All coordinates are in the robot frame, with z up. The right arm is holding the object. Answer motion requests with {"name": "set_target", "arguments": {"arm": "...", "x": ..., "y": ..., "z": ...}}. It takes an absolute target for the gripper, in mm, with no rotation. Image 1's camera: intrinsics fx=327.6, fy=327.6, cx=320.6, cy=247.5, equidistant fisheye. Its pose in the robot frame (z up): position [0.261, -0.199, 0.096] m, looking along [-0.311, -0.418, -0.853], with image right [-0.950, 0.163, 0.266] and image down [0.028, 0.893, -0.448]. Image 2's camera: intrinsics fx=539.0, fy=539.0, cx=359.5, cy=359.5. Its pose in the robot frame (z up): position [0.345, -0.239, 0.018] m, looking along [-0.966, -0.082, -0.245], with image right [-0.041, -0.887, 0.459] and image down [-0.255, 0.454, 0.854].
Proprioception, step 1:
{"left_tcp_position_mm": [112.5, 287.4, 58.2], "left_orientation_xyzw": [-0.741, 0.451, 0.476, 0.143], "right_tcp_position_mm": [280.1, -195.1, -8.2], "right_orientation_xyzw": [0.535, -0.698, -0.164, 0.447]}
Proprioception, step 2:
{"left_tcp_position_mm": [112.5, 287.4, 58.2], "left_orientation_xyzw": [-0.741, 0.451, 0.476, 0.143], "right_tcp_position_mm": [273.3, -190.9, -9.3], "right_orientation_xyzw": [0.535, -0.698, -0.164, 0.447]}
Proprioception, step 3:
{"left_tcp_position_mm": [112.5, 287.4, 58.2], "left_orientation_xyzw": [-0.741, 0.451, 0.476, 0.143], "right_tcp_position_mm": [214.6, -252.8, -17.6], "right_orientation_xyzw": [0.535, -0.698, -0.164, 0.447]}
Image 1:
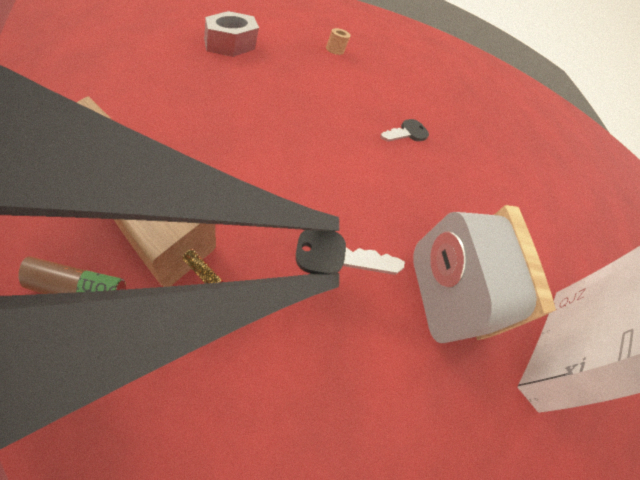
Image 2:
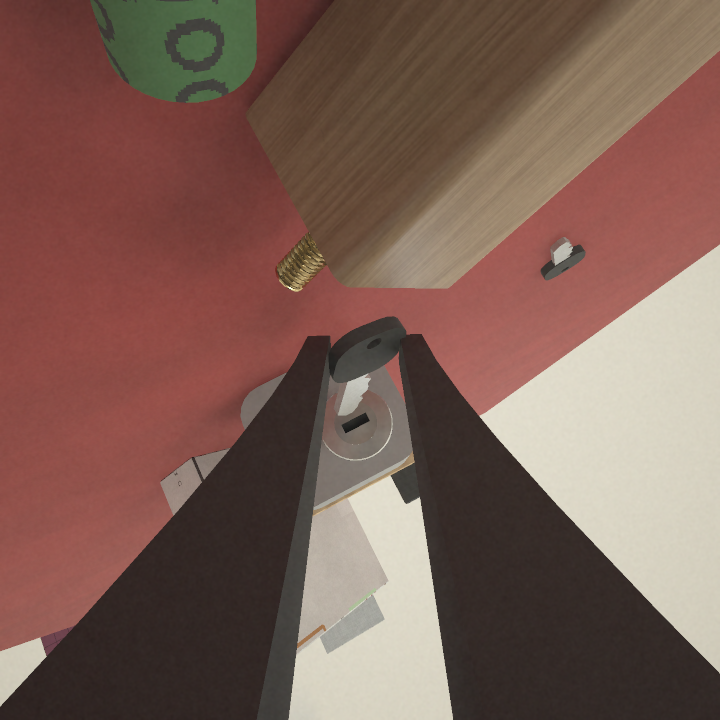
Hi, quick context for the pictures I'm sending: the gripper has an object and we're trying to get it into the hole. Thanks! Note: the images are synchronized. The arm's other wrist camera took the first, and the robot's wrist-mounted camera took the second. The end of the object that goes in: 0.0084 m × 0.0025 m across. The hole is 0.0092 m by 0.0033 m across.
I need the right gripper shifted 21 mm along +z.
{"name": "set_target", "arguments": {"arm": "right", "x": 214.6, "y": -252.8, "z": 3.4}}

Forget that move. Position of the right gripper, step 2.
[273.3, -190.9, -9.3]

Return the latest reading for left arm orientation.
[-0.741, 0.451, 0.476, 0.143]
